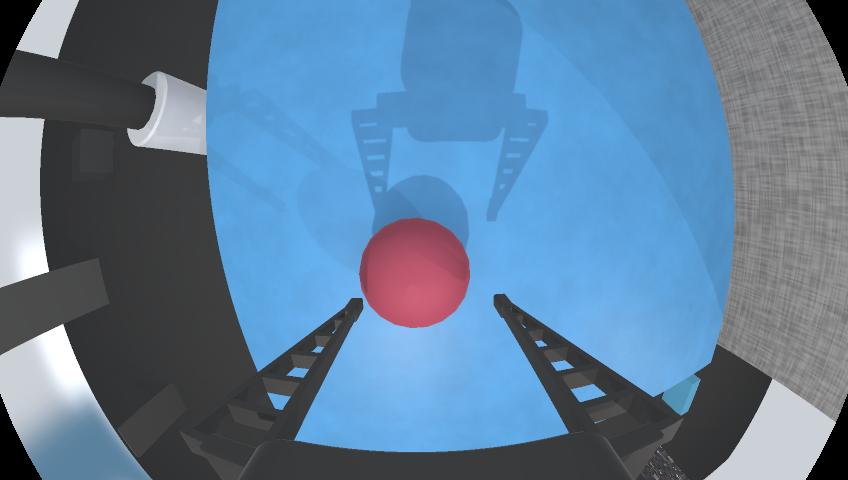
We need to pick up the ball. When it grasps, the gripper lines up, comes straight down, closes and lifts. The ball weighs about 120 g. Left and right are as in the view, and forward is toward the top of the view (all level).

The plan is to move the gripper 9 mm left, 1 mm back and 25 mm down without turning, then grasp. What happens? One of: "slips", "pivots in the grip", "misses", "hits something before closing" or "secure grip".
secure grip

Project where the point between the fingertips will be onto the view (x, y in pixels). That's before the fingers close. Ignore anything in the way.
(414, 290)

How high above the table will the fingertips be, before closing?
44 mm

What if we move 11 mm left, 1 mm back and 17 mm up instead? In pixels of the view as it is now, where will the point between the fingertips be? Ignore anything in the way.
(406, 317)

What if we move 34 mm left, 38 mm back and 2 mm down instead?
(373, 356)

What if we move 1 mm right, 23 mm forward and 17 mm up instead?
(430, 272)
